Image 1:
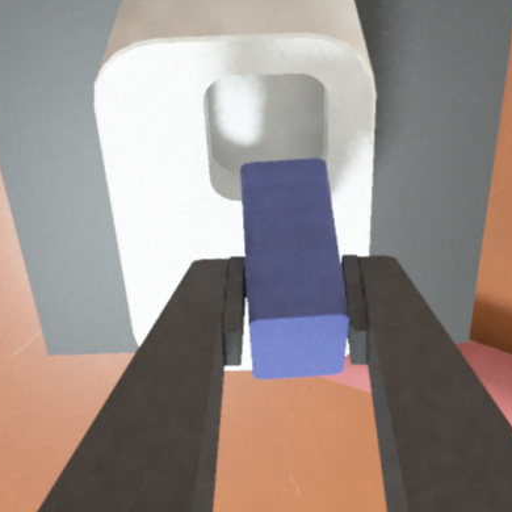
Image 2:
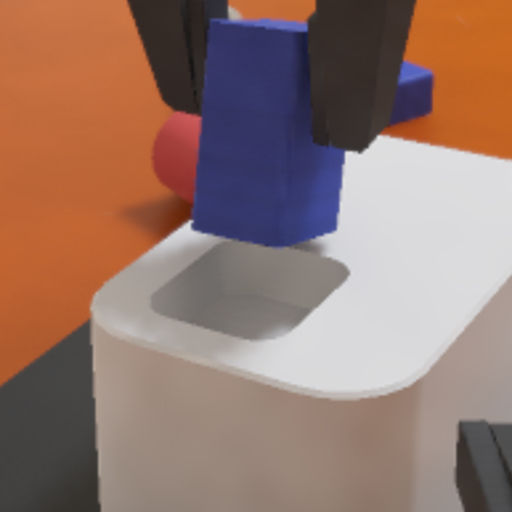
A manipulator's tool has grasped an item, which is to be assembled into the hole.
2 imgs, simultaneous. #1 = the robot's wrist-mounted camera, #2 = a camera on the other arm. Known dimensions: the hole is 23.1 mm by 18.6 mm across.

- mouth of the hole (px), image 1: (267, 140)
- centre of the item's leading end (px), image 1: (283, 195)
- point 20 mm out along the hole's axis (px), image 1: (269, 224)
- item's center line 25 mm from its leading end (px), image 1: (298, 345)
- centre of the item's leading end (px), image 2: (265, 230)
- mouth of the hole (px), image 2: (250, 286)
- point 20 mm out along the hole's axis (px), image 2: (250, 132)
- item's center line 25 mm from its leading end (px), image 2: (285, 29)
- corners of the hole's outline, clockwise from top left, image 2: (134, 307), (230, 233), (362, 265), (273, 348)
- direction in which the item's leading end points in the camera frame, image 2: [-0.08, 0.98, 0.18]
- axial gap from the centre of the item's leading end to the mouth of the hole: 3.7 mm
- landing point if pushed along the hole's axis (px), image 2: (265, 256)
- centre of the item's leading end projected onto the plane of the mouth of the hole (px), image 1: (282, 180)
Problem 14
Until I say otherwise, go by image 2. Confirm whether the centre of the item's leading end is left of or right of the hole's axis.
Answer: right
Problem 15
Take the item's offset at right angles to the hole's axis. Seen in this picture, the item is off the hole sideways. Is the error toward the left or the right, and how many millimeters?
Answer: Toward the right, 1.8 mm
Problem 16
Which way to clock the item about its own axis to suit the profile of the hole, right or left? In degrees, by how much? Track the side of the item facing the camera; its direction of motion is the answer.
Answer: 0 deg
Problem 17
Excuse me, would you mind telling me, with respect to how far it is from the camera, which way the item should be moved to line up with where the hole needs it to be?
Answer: Nearer the camera
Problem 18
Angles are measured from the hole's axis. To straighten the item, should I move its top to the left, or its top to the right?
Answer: Top to the left
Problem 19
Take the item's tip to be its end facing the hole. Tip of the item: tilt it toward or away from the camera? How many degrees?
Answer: Away, 15°
